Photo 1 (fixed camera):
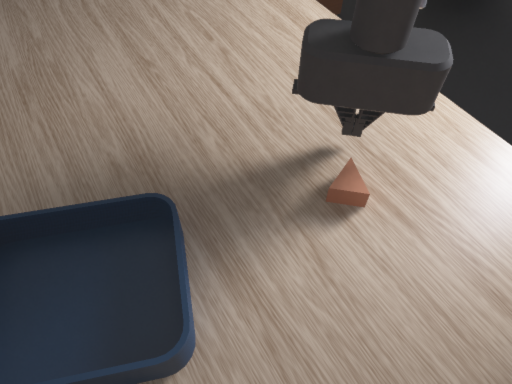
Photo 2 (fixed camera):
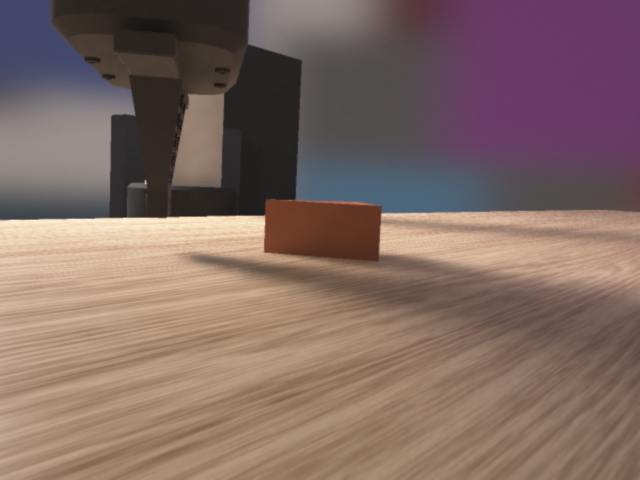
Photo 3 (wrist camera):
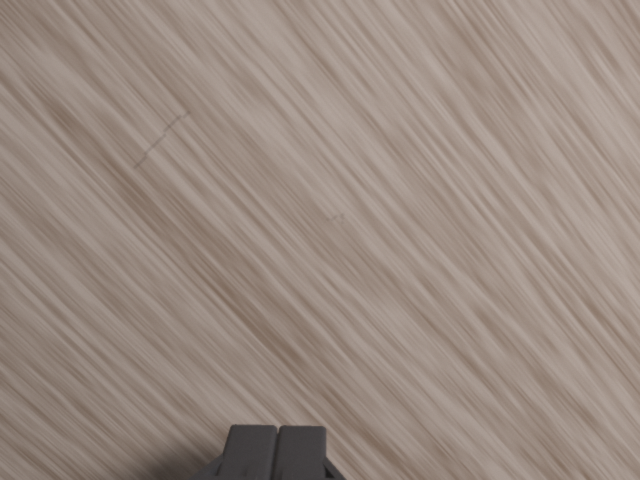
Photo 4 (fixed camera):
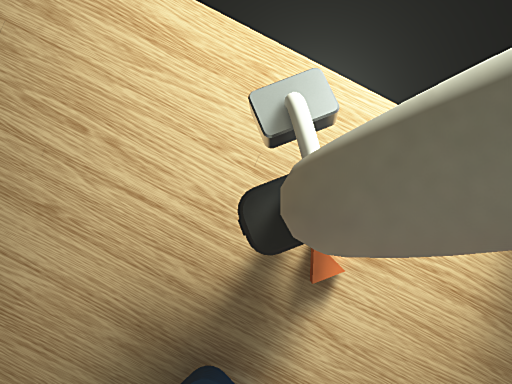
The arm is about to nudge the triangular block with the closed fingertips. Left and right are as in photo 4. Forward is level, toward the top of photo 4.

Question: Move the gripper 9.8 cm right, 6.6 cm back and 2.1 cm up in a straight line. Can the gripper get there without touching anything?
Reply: Yes.
